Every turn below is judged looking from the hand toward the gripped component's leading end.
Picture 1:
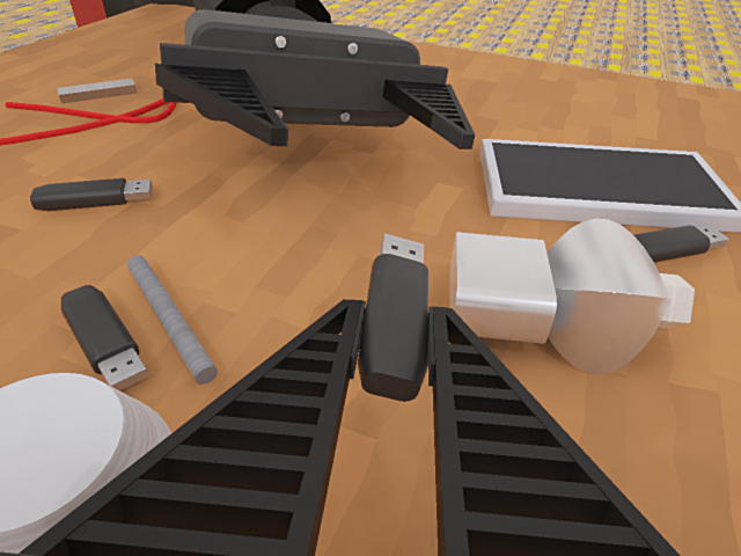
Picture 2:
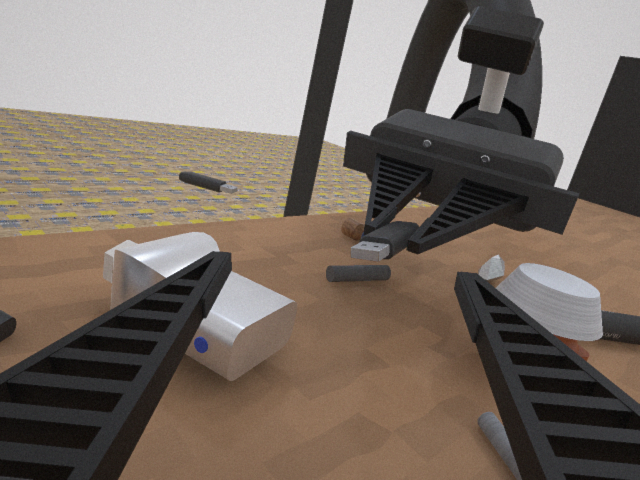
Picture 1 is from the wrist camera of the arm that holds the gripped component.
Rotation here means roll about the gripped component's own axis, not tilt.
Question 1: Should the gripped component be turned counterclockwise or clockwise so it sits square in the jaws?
counterclockwise

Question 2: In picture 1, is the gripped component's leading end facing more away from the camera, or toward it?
away

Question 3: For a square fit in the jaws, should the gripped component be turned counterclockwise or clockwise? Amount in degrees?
counterclockwise, 13°
